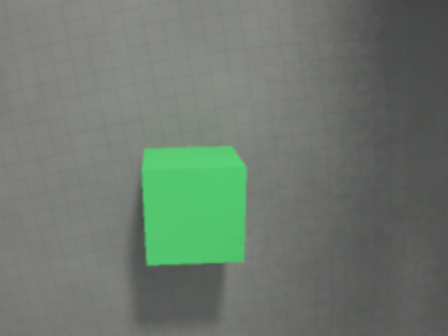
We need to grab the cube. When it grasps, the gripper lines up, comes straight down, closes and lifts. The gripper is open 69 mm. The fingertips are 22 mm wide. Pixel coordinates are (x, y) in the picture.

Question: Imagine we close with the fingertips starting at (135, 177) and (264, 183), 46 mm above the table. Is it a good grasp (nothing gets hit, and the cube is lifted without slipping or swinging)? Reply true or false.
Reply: true
